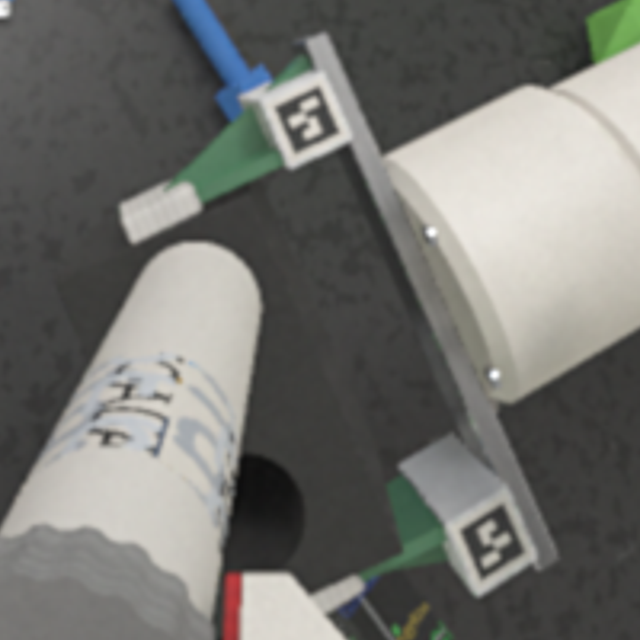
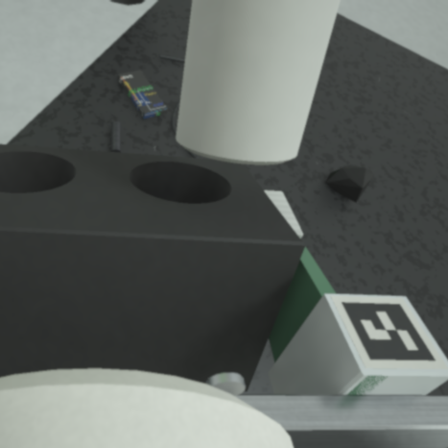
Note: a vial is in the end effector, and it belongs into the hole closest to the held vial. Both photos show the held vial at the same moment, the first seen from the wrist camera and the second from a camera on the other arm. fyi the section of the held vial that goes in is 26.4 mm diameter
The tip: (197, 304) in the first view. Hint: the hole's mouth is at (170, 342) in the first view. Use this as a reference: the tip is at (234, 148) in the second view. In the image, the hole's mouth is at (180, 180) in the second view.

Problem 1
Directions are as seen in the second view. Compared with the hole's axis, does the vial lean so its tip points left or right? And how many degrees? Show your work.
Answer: Tip at (234, 148)
20 mm back along its center line: (254, 46)
If it were straight, that would be at (258, 47)
The difference has a component of 3.3 px left
At about 5.21 px/mm, that's 3.3 / 5.21 = 0.6 mm
Its tail end leans asin(0.6 / 20) = 2° that way, so its tip points right
=> 2° right
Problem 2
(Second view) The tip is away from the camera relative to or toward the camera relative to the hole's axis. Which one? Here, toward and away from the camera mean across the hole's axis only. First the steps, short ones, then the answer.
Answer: The second view: tip at (234, 148), hole at (180, 180)
The first view: tip at (197, 304), hole at (170, 342)
Let g be the gap along the axis, d the offset away from the second view's camera, and s the offset to the right in the second view
s ≈ 11.3 mm
In the second view it looks 8.5 mm out along the axis: 0.93 g + 0.37 d - 0.02 s = 8.5
In the first view it looks 3.6 mm across the axis (right is positive): -0.93 d - 0.38 s = 3.6
Solving: g = 12.8 mm, d = -8.5 mm
=> Toward
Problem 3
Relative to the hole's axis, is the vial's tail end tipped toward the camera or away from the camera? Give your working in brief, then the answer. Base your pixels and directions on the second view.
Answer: If it were straight, the vial would be seen about 73° from end-on
It's seen about 78° from end-on
Its tail end leans 78 - 73 = 5° away from the camera, so its tip points toward the camera
=> Away
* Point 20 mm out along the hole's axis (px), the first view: (161, 380)
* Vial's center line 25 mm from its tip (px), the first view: (179, 357)
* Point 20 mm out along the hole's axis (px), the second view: (193, 100)
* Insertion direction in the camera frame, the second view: [-0.10, 0.82, 0.56]
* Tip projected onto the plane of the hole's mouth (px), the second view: (221, 201)
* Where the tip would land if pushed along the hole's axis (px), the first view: (201, 285)
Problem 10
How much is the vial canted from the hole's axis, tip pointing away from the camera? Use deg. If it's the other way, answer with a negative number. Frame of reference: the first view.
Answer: -3
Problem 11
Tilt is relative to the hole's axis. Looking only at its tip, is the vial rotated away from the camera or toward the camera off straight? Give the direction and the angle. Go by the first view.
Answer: Toward the camera, 3°
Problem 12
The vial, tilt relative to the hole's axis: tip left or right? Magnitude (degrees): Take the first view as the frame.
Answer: 3° right
